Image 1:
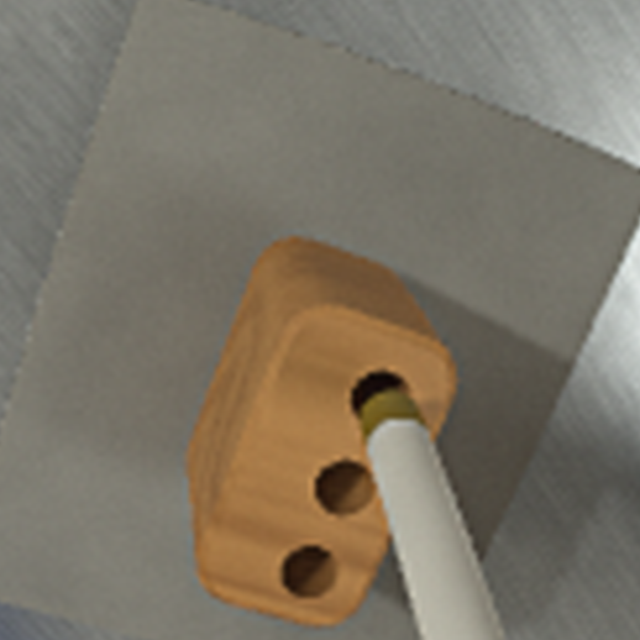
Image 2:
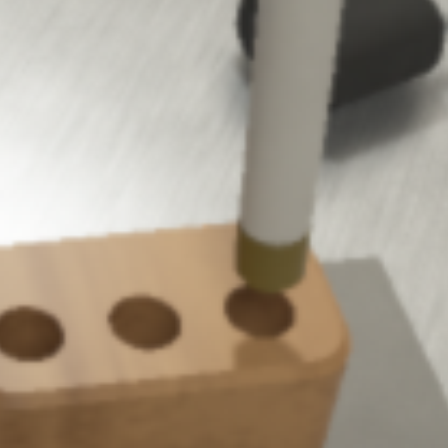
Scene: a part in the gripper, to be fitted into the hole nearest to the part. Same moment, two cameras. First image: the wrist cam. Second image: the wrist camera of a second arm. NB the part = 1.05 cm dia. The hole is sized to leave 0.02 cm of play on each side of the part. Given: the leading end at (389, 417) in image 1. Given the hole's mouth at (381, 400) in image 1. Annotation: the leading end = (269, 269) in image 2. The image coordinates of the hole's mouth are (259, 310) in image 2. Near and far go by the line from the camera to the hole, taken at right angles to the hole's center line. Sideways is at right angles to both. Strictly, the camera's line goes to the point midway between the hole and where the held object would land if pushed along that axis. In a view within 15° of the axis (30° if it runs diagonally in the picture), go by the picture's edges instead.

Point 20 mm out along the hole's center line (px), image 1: (400, 440)
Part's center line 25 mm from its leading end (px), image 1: (413, 487)
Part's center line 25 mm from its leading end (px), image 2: (283, 149)
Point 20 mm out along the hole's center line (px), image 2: (282, 214)
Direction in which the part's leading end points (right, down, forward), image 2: [0.02, 0.74, 0.68]
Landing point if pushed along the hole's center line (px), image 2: (259, 310)
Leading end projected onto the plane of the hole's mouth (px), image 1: (381, 399)

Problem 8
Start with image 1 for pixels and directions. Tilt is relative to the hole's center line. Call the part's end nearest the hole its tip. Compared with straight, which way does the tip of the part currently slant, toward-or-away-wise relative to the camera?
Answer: Toward the camera

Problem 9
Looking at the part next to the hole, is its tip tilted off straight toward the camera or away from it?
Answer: Its tip is tilted off toward the camera.

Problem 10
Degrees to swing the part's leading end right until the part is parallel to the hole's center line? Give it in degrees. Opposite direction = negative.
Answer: -3

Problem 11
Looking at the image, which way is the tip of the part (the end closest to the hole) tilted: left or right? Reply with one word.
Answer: right
